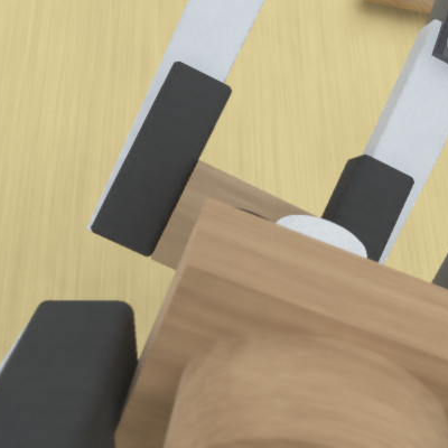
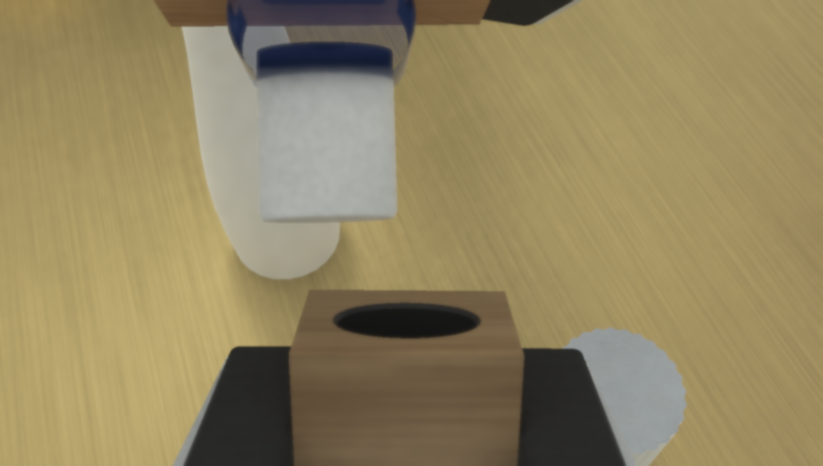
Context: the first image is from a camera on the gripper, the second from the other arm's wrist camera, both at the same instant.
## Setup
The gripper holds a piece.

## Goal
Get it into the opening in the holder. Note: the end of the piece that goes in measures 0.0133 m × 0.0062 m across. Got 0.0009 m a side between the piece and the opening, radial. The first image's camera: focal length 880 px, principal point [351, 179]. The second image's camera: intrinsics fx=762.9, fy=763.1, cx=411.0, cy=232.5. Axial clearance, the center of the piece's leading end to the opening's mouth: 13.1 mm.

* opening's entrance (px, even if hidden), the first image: [246, 242]
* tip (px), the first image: [320, 239]
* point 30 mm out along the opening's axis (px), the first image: [263, 264]
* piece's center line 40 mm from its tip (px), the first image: [318, 433]
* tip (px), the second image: [328, 219]
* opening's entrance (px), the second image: [406, 319]
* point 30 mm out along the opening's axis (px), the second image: [409, 36]
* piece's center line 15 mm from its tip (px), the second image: [325, 68]
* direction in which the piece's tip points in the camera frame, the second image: [0.03, 1.00, -0.09]
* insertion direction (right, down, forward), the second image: [-0.01, 0.95, 0.33]
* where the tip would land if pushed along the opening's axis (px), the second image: [331, 341]
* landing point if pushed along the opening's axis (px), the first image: [308, 232]
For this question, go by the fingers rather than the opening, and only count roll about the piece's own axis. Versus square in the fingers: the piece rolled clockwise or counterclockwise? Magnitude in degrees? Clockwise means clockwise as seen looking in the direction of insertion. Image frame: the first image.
clockwise, 23 degrees
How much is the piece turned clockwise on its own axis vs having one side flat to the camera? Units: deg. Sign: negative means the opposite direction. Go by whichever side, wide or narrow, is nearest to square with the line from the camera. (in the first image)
23
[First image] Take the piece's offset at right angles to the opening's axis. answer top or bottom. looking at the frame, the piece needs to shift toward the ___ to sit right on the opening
bottom
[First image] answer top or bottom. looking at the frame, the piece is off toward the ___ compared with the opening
top
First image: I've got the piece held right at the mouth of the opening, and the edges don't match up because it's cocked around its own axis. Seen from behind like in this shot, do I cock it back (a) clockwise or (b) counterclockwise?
a
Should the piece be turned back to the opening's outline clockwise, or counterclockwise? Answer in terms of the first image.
clockwise
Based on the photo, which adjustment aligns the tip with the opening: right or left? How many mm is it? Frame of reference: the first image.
left, 9.2 mm
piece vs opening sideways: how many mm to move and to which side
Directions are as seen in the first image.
9.2 mm, left
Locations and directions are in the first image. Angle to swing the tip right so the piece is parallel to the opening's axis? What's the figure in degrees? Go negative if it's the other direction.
-8
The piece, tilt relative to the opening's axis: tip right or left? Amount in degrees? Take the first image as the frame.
right, 8 degrees
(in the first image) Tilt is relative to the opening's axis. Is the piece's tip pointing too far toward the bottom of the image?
No
